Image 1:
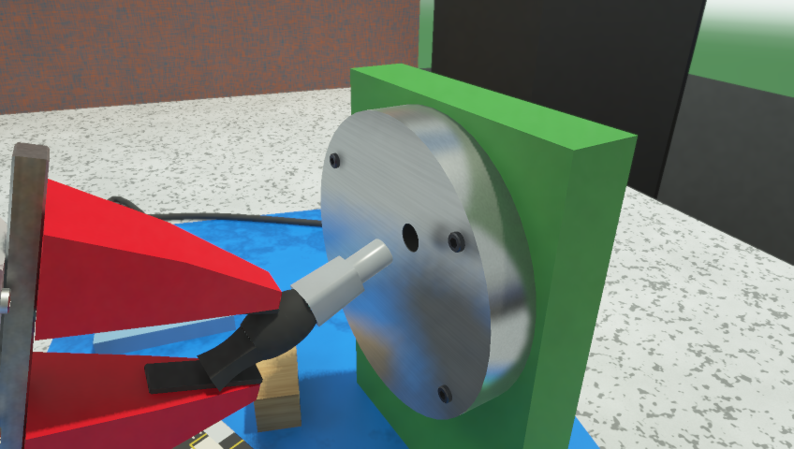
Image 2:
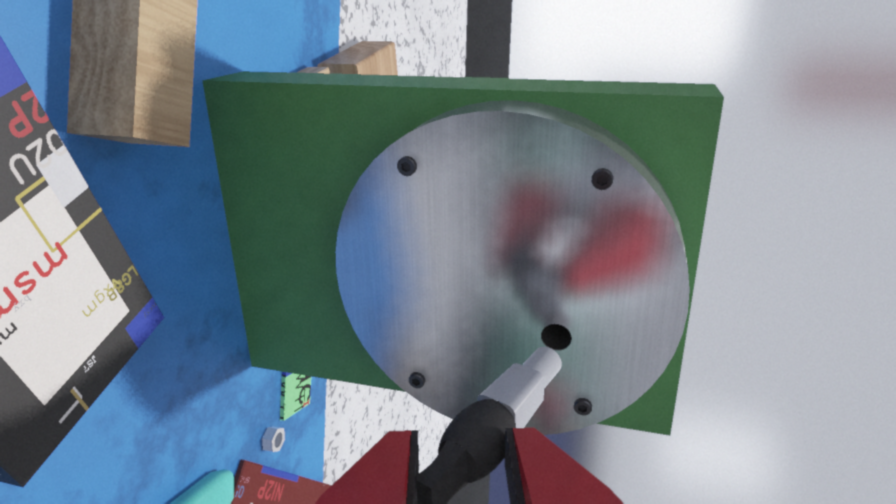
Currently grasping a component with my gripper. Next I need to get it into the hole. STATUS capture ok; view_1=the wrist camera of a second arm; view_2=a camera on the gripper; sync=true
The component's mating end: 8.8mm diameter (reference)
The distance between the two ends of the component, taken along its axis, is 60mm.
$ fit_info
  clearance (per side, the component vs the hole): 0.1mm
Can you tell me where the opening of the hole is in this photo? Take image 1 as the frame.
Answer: (410,237)

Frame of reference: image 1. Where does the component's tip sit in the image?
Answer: (384,250)

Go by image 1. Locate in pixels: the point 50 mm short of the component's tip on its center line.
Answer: (241,350)

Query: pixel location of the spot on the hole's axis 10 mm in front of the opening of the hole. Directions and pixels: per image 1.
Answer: (383,245)

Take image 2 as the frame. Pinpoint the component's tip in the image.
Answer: (548,359)

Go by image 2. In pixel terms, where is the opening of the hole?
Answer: (556,337)

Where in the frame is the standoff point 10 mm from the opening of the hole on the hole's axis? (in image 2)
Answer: (551,354)

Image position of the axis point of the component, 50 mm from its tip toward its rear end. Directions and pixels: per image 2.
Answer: (449,471)

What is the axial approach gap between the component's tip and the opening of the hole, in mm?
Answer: 10.4 mm

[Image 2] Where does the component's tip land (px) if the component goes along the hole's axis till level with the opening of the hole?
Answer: (552,340)

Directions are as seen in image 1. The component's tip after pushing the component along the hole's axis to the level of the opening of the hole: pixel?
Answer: (412,242)

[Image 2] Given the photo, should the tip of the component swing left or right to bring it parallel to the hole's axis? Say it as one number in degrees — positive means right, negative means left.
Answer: -18

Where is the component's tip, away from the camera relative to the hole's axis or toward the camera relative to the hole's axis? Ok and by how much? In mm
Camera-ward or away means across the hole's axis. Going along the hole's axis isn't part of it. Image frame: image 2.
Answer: Away, 1.5 mm

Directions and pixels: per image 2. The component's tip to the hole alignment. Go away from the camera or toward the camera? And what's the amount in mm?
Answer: Toward, 1.5 mm

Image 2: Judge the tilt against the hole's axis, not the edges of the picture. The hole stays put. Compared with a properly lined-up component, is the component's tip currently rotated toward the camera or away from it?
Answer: The tip is rotated 7° toward the camera.

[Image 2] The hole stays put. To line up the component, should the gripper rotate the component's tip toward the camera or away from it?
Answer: Rotate the tip 7° away from the camera.

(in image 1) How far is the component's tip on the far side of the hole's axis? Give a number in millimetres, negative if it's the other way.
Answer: -0.7

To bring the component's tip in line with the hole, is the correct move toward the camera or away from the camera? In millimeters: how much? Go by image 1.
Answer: Away, 0.7 mm
